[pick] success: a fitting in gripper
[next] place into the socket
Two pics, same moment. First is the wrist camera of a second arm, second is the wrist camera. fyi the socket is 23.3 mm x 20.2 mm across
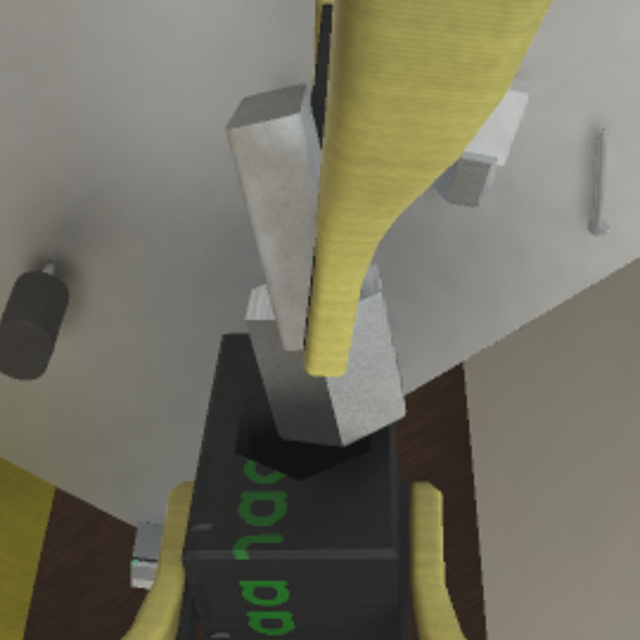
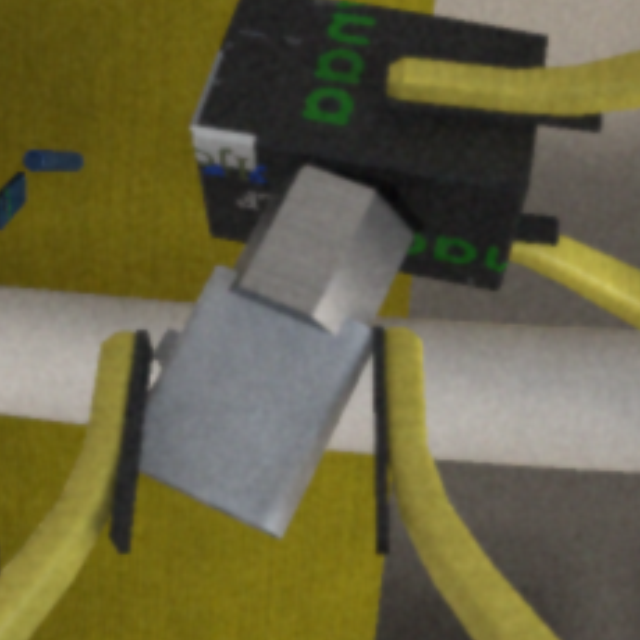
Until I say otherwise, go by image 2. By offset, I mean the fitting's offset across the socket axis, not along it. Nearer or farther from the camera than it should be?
nearer
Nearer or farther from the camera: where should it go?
farther
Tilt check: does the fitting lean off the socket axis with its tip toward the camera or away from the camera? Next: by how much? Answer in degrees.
Toward, 12°
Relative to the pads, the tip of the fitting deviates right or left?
Right
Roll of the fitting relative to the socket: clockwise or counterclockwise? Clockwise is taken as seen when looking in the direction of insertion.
Counterclockwise
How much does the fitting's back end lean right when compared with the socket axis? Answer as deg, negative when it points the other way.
-12
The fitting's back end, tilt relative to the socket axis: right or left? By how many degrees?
Left, 12°
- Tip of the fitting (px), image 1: [343, 410]
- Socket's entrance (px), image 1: [304, 424]
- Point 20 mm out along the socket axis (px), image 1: [293, 319]
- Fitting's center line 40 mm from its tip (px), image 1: [280, 152]
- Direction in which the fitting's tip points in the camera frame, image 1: [0.19, 0.84, 0.51]
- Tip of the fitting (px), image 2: [346, 206]
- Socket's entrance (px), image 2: [349, 213]
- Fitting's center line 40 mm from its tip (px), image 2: [219, 454]
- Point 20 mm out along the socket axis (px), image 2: [320, 329]
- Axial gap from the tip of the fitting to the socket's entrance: 3 mm
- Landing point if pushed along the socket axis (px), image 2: [350, 190]
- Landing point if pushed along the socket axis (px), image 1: [343, 423]
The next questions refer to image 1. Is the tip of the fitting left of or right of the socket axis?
Right
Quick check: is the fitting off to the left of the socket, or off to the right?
It's off to the right.
